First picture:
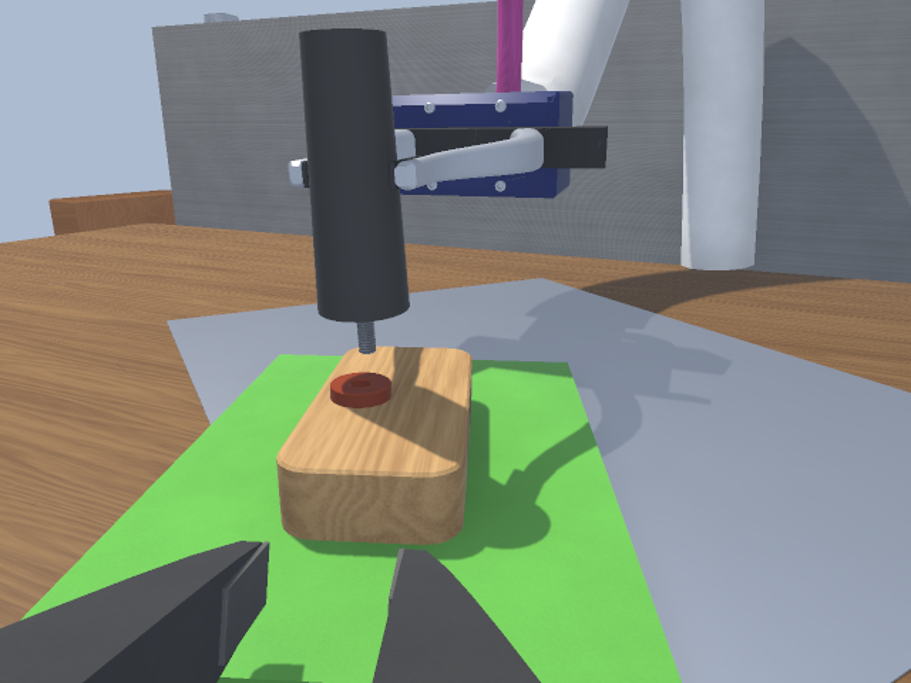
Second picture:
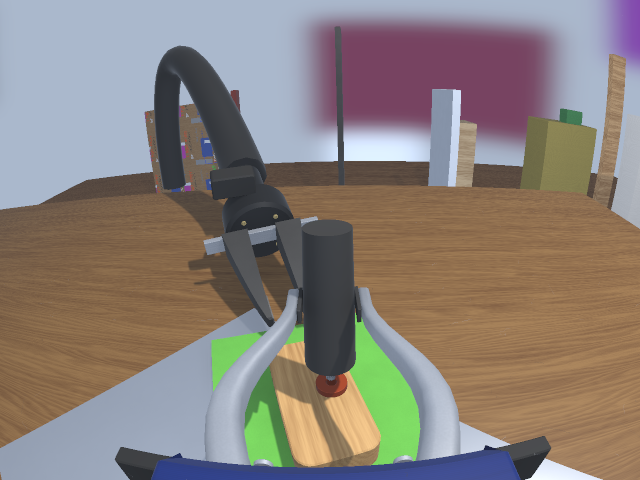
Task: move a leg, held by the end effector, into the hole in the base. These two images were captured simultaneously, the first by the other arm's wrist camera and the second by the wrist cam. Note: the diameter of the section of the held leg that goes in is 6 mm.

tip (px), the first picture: x=367, y=351
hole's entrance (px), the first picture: x=360, y=382
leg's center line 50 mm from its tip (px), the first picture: x=356, y=203
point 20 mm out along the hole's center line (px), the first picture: x=358, y=325
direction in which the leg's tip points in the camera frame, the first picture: [0.02, 0.93, 0.36]
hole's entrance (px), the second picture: x=331, y=381
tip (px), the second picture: x=330, y=377
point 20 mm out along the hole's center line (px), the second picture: x=330, y=359
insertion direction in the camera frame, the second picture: [0.03, 0.90, 0.43]
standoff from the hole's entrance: 9.5 mm
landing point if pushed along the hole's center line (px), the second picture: x=331, y=387
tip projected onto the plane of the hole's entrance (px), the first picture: x=368, y=377
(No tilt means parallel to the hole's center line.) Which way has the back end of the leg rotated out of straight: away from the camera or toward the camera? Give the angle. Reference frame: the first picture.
Toward the camera, 3°
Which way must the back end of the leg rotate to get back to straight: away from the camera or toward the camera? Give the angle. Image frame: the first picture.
Away from the camera, 3°
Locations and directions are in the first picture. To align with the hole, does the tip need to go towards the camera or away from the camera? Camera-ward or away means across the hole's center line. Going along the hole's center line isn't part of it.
towards
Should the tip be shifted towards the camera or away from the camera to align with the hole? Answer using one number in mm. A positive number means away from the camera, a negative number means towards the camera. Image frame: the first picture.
-4.6
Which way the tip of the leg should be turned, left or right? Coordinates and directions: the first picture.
It should be turned to the left.
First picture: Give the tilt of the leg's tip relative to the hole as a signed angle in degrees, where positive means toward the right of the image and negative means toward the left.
+2°
